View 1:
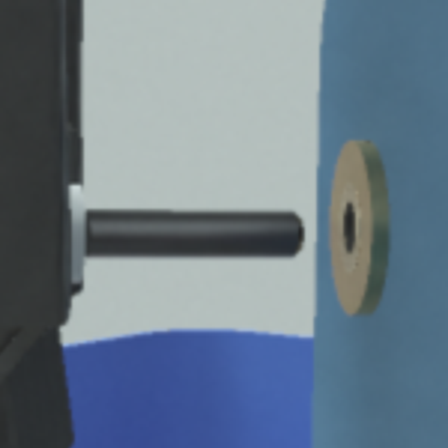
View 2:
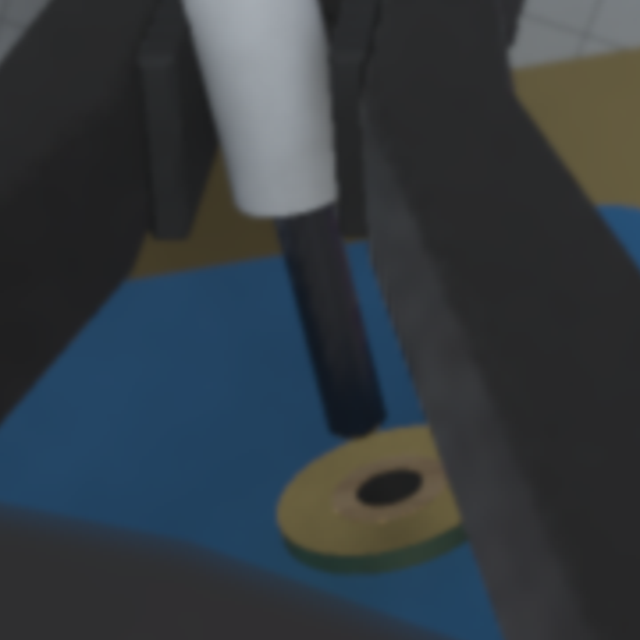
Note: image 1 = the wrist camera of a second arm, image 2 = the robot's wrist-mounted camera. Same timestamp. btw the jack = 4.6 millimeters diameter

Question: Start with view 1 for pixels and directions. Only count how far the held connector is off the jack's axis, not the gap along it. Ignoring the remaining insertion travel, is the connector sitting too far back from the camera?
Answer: No.
